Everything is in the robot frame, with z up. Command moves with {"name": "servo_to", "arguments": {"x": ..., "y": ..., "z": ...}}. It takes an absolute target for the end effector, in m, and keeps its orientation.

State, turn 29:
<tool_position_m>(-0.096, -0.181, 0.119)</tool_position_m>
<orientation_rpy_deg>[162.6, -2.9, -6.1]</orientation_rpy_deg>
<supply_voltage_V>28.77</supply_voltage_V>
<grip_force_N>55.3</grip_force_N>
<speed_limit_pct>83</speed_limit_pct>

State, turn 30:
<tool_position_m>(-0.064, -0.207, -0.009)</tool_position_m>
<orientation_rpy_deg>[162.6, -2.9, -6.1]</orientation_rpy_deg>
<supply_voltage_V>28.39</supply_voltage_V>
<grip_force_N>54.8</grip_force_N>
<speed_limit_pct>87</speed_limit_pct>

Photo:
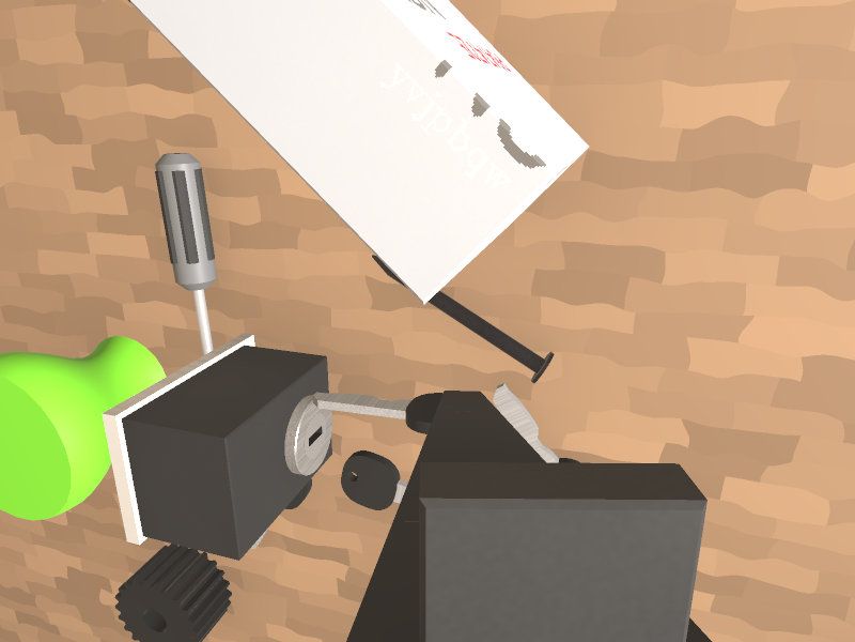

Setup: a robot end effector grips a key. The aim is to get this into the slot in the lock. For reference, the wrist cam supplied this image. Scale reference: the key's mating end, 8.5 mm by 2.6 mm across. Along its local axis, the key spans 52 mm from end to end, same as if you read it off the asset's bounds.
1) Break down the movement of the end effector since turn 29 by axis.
(0.032, -0.026, -0.128)
